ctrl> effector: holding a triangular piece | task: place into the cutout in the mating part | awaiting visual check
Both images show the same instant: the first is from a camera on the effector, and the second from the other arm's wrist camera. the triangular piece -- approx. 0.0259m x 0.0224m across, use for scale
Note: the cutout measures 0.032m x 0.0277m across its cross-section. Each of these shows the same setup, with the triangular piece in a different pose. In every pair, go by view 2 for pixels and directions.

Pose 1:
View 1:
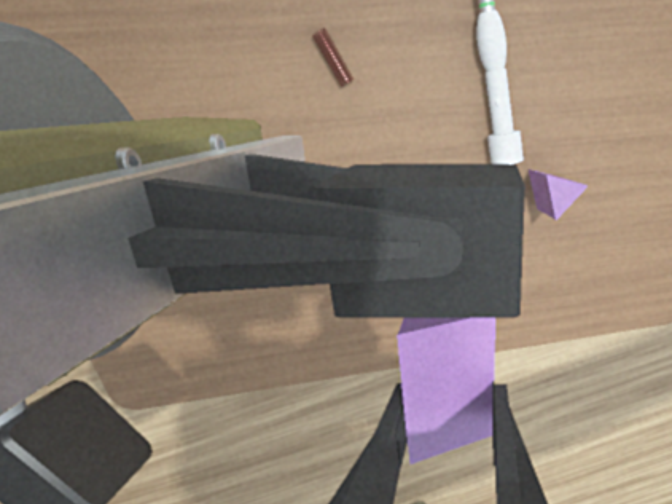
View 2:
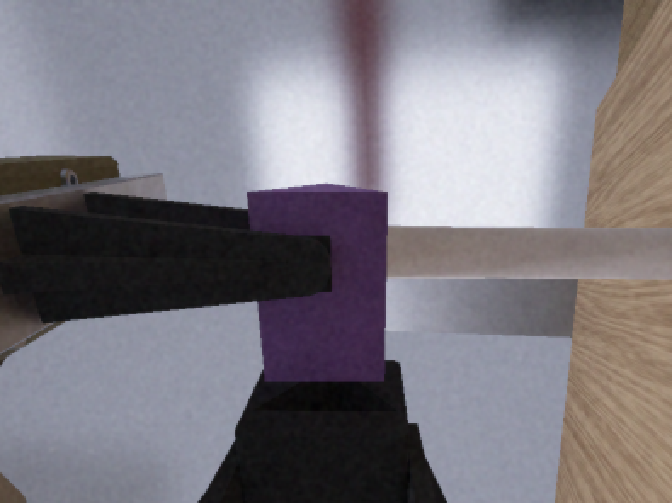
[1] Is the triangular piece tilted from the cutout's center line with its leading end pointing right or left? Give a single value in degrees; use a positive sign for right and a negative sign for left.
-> 0
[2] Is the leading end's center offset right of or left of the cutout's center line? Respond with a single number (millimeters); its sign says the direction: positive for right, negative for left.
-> 0
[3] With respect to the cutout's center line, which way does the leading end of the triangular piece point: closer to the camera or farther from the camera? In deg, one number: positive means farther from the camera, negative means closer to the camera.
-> 0
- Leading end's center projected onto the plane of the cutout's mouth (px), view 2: [328, 392]

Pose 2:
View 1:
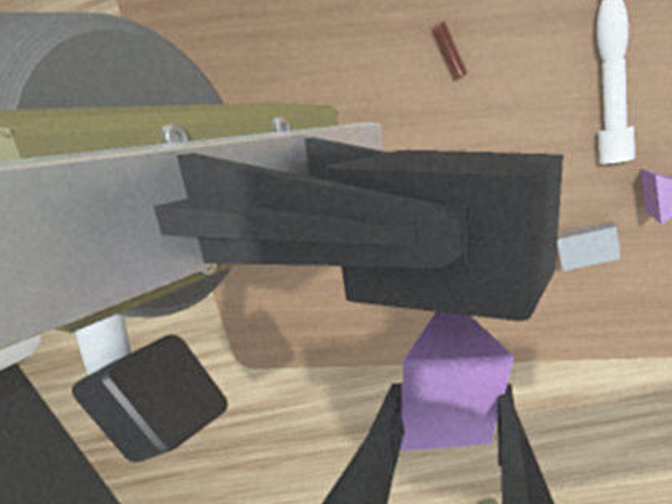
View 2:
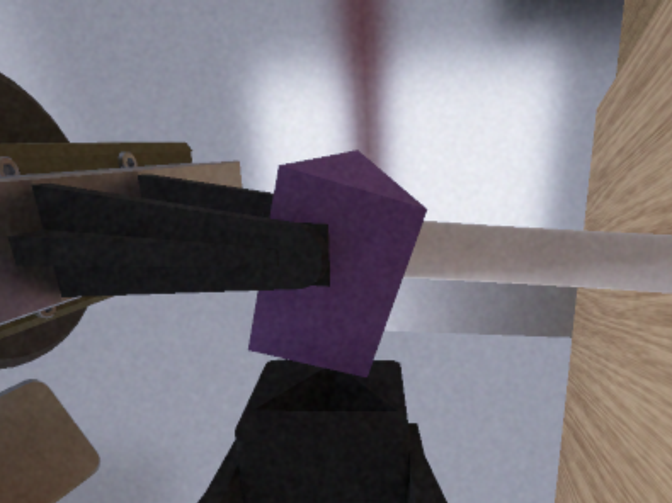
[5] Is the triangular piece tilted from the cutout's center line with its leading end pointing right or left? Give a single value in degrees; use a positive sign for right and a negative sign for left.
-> -14
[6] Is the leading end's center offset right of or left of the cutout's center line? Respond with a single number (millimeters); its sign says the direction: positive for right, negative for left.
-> -3
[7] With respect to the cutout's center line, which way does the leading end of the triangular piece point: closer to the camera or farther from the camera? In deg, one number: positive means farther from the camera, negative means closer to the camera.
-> +15
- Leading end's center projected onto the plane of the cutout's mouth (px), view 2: [314, 392]
